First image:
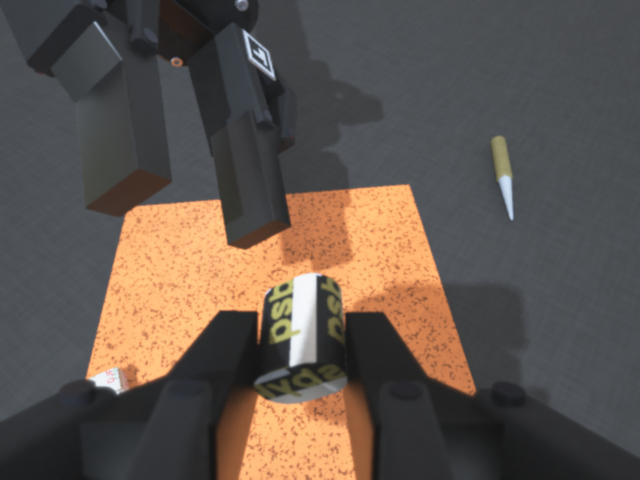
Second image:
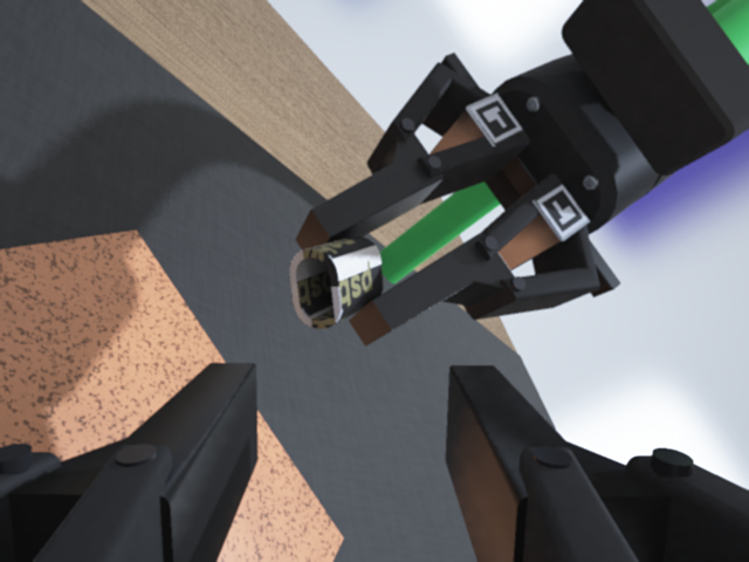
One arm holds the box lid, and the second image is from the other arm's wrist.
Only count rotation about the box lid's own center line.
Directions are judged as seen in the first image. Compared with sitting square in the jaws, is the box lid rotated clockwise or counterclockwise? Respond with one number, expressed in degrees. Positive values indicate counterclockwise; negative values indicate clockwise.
32
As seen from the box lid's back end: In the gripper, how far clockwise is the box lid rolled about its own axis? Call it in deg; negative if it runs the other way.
-32
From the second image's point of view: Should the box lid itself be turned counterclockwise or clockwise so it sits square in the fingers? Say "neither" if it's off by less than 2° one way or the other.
Counterclockwise
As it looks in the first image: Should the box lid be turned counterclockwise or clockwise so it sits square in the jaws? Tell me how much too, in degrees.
32° clockwise
